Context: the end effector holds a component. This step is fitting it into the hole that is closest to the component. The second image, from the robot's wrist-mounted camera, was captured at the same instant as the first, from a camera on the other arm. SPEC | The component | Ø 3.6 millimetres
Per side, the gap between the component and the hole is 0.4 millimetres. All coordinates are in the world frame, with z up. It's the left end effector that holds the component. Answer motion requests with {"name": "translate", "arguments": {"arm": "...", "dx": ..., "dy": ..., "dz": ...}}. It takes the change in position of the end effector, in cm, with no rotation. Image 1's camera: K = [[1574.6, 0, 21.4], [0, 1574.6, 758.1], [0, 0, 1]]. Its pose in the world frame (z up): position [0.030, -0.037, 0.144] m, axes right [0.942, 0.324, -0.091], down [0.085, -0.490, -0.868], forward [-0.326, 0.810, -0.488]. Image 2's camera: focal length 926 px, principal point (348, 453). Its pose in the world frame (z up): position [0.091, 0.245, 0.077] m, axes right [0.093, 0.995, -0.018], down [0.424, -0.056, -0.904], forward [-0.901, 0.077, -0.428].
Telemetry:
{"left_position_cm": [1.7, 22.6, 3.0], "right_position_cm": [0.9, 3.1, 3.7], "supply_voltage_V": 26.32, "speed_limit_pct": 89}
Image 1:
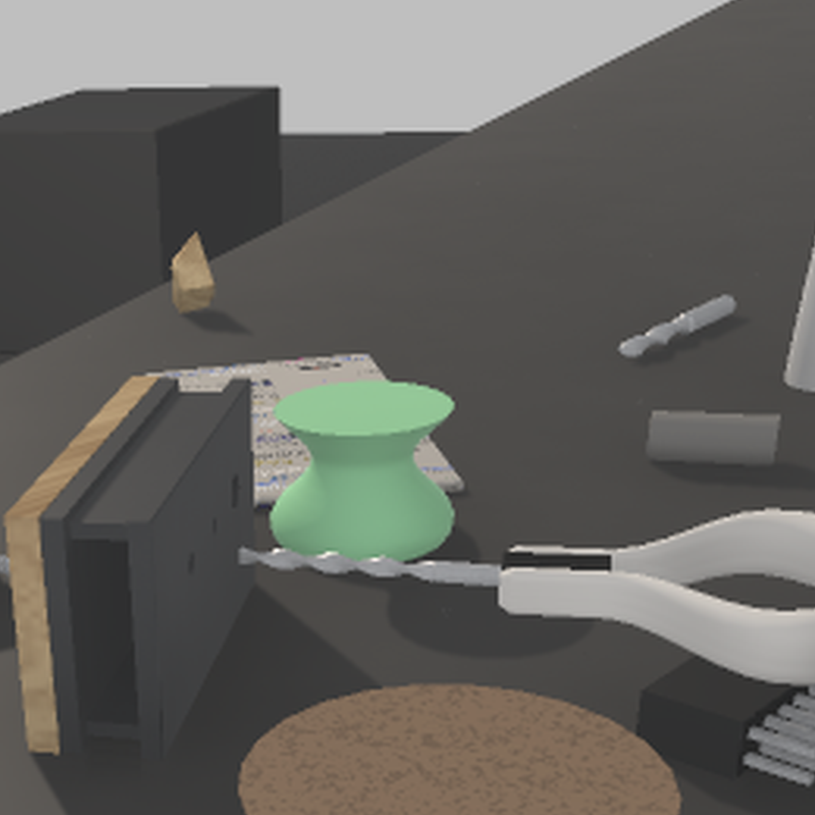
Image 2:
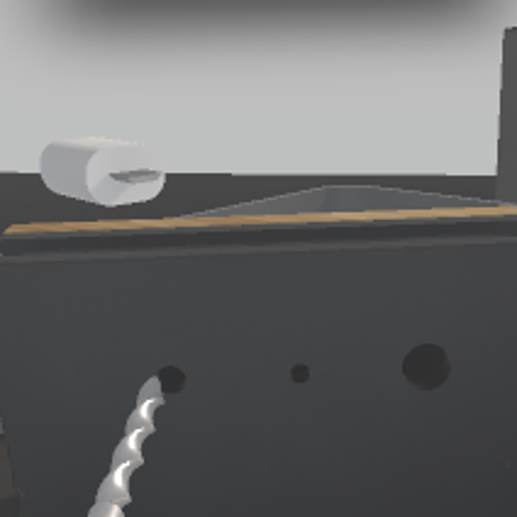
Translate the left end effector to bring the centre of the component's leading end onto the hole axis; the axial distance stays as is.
{"name": "translate", "arguments": {"arm": "left", "dx": 0.0, "dy": 0.1, "dz": -0.2}}

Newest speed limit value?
89%

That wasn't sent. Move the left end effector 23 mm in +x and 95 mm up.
{"name": "translate", "arguments": {"arm": "left", "dx": 2.3, "dy": 0.0, "dz": 9.5}}
